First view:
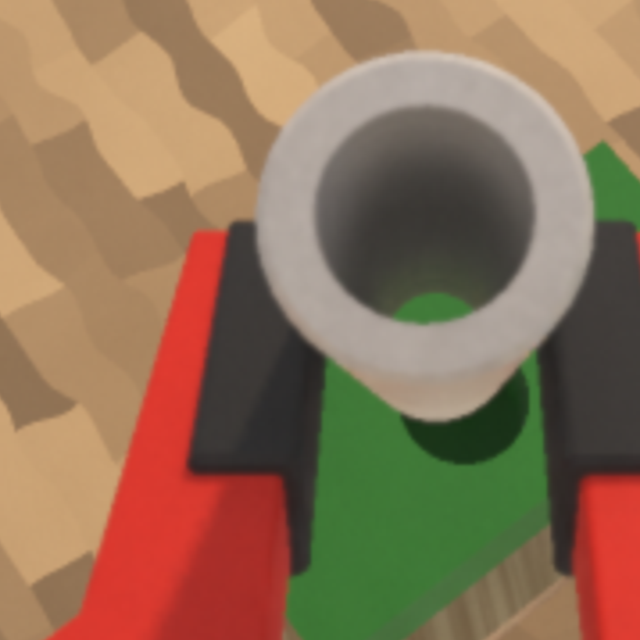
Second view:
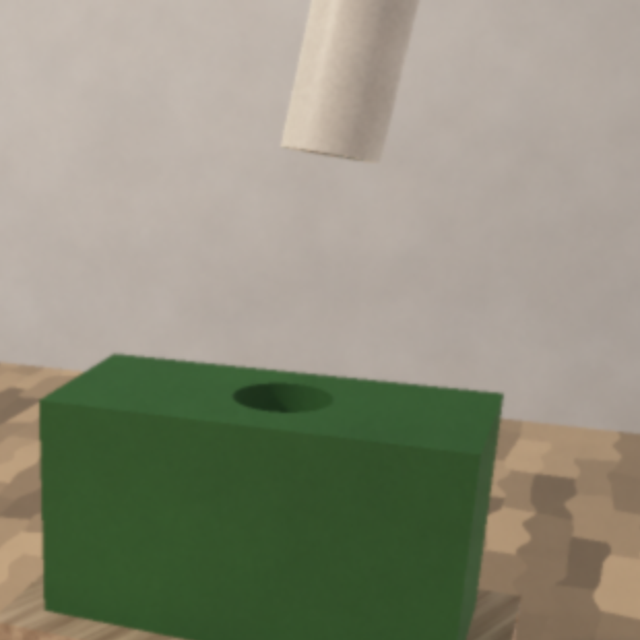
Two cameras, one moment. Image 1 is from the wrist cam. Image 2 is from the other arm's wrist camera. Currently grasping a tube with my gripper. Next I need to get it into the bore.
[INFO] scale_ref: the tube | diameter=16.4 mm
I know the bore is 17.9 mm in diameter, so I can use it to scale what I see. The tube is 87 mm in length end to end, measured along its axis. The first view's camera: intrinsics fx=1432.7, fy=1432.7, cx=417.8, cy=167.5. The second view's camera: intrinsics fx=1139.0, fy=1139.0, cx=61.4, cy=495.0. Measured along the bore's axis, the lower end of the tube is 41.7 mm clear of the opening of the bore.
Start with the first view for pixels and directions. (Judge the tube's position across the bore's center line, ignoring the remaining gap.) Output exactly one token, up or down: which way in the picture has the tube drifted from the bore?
down

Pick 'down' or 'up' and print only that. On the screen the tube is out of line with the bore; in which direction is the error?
down

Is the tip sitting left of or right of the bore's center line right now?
Left

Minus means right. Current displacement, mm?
4 mm

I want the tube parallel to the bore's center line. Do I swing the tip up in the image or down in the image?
Down

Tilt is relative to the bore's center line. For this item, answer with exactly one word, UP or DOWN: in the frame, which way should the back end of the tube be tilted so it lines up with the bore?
UP
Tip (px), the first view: (435, 343)
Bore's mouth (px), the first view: (463, 398)
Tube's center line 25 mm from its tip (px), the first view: (433, 323)
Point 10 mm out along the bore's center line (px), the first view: (465, 380)
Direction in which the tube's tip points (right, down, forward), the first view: [0.02, 0.19, 0.98]
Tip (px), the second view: (330, 154)
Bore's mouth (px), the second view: (282, 397)
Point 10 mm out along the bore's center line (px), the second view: (286, 342)
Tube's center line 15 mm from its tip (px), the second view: (352, 58)
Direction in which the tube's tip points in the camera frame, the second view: [-0.16, 0.94, 0.29]
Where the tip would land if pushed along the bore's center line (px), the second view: (314, 399)
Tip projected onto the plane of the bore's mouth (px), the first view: (434, 426)

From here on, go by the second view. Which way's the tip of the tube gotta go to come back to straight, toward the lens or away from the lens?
Away
